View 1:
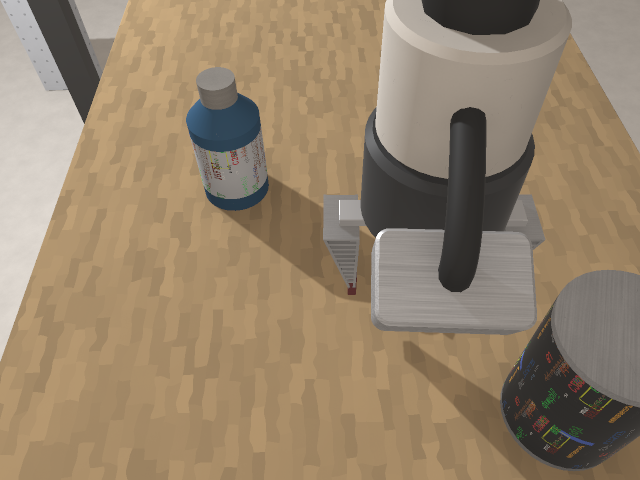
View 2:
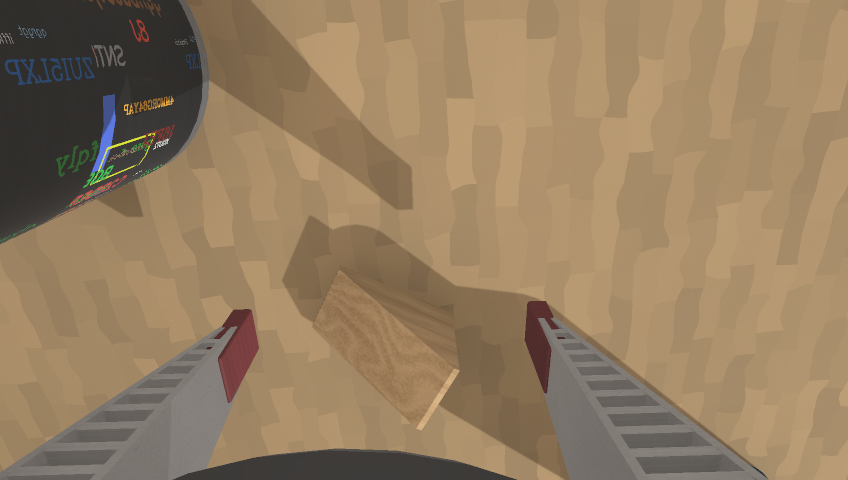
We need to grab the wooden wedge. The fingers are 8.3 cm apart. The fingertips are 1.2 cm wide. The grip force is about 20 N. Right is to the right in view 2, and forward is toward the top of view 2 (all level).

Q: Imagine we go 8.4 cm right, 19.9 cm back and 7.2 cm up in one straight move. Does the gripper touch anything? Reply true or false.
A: false
